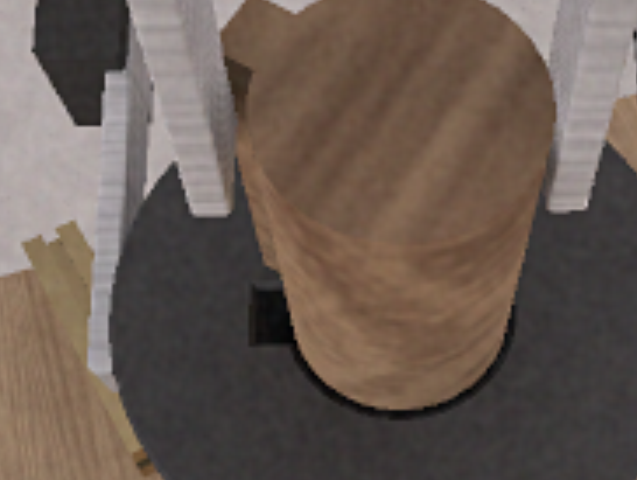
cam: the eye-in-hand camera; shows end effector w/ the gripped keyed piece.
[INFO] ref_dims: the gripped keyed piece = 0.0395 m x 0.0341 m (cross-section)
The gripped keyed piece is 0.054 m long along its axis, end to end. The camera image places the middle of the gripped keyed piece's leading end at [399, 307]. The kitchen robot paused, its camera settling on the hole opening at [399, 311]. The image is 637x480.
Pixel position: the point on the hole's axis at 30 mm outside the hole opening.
[399, 210]
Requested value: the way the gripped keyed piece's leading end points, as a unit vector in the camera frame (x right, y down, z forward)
[0.00, 0.33, 0.94]
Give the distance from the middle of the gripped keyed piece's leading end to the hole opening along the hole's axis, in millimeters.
1
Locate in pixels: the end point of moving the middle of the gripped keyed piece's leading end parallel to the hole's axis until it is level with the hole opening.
[399, 309]
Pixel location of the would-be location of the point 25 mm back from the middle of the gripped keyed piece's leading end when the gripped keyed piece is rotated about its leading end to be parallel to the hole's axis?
[399, 225]
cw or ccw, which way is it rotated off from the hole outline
cw
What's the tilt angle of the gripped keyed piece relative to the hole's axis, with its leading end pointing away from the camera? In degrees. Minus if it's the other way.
2
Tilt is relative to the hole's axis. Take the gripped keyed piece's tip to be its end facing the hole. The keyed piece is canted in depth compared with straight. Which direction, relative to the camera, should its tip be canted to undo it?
Toward the camera
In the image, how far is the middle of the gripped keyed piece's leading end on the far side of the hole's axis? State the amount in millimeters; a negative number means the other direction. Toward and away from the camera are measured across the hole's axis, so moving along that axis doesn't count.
0
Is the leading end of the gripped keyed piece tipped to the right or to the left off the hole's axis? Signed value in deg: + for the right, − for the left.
0
